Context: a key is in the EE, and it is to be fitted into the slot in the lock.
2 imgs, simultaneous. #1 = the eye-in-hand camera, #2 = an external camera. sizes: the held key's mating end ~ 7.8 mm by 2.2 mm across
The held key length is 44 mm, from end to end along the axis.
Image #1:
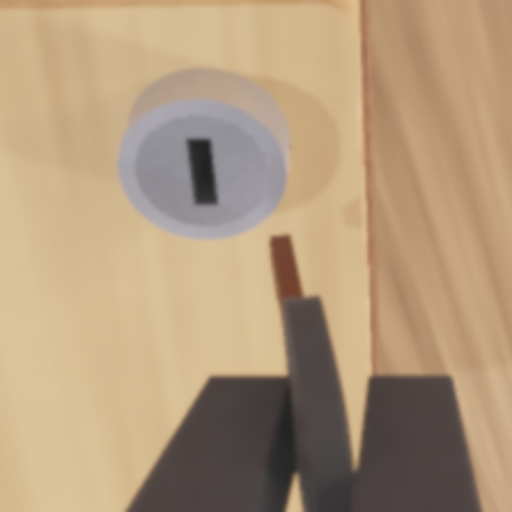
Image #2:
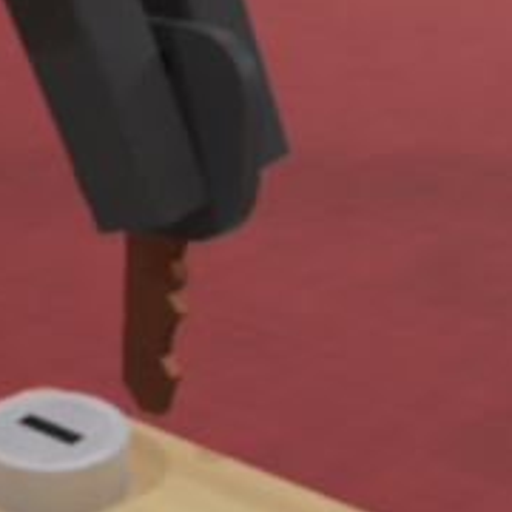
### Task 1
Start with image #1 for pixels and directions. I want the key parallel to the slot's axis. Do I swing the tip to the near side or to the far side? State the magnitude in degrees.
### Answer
Near side, 6 deg
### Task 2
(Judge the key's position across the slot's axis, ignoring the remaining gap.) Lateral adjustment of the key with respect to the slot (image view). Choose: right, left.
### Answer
Left
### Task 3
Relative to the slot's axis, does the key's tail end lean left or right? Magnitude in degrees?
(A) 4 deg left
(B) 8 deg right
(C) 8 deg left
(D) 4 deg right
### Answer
B
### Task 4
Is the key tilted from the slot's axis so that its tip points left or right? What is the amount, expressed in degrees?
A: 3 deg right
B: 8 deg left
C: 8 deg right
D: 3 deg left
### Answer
B
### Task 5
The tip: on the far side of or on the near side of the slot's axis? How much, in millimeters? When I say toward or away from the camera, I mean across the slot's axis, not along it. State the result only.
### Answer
Far side, 7.2 mm
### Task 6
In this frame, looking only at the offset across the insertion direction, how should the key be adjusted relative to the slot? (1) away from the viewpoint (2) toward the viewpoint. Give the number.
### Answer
2
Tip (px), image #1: (279, 251)
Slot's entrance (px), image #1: (202, 172)
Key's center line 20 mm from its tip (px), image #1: (302, 365)
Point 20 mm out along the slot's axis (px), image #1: (179, 293)
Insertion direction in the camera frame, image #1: [-0.04, -0.57, 0.82]
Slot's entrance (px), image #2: (50, 429)
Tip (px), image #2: (154, 411)
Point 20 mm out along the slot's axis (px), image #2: (44, 268)
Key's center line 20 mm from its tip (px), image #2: (160, 237)
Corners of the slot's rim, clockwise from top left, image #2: (15, 422), (30, 413), (86, 437), (71, 446)
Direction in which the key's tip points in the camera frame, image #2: [0.00, 0.98, 0.18]
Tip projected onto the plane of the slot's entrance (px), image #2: (155, 428)
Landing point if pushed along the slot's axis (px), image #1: (280, 238)
